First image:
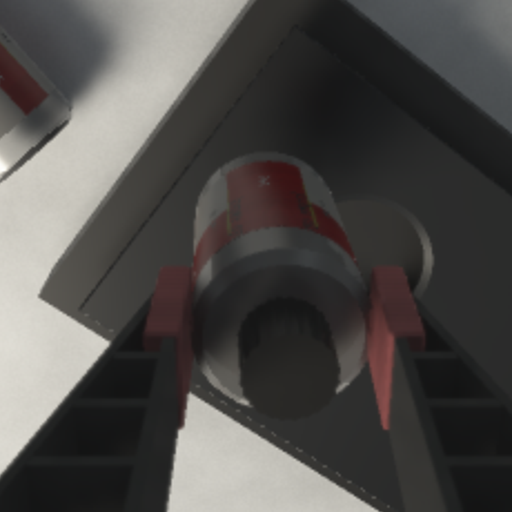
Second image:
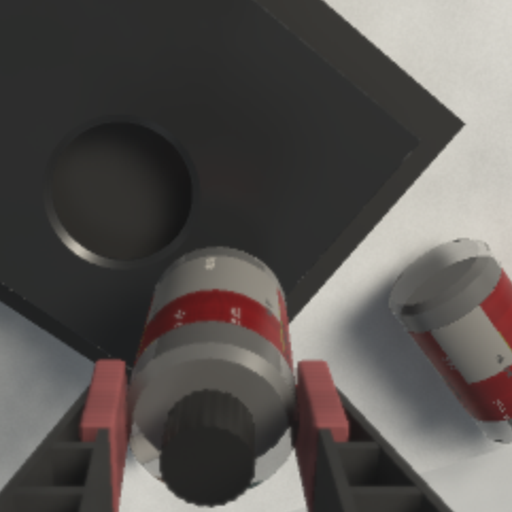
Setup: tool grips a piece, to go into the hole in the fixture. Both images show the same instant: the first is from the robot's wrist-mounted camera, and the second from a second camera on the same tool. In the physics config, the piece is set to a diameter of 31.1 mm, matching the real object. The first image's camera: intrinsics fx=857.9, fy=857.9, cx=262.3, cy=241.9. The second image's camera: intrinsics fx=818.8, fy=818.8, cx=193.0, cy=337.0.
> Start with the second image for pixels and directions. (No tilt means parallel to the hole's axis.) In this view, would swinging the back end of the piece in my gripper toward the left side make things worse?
Yes
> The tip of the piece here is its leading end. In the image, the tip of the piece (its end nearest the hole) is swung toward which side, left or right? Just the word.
right
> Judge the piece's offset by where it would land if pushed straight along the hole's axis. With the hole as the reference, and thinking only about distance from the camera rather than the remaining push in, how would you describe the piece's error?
Further from the camera than the target
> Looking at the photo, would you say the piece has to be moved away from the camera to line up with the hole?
No
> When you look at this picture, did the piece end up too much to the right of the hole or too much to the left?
right
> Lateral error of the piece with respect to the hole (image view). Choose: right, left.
Right
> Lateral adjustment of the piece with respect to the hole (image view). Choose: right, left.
Left
